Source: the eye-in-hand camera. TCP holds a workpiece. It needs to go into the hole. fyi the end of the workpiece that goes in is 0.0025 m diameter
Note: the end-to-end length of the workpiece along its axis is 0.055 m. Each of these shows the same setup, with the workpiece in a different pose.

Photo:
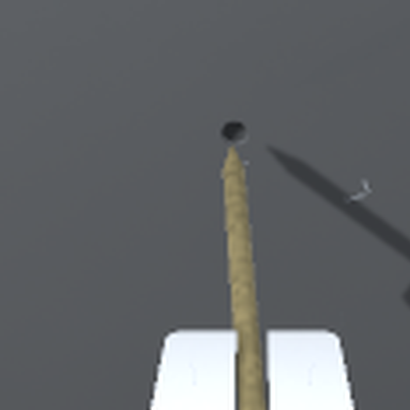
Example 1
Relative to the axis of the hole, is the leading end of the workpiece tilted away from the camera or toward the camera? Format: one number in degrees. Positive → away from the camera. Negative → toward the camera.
-12
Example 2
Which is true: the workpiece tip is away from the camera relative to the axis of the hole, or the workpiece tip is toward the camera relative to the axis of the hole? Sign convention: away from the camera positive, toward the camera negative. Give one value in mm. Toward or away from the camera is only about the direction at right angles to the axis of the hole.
-1.0
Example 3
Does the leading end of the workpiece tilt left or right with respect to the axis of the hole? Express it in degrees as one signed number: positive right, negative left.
-4

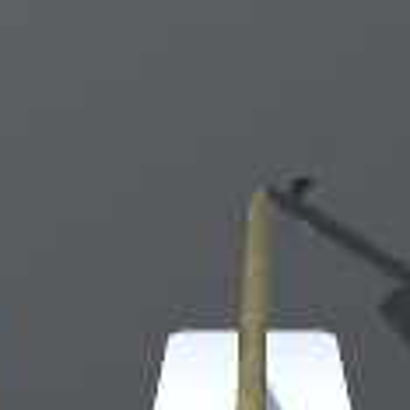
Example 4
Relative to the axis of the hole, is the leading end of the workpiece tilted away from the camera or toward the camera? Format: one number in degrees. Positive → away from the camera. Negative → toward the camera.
0
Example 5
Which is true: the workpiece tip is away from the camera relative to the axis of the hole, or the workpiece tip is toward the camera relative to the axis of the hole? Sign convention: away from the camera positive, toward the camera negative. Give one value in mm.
-0.8
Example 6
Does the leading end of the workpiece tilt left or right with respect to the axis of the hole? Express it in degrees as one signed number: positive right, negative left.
2

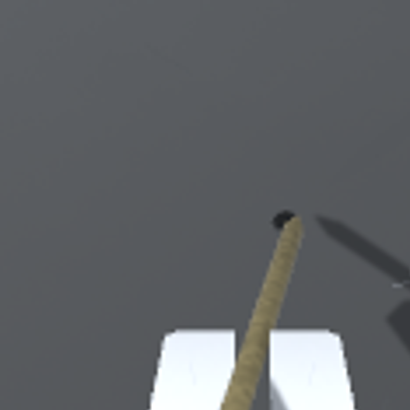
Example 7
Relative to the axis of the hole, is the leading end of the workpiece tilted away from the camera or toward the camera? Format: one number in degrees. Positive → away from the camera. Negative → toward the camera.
6
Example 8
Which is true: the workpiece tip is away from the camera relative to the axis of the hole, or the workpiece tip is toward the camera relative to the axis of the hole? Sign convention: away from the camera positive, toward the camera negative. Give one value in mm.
-2.5
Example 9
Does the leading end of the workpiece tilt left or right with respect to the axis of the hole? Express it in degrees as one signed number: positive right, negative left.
11
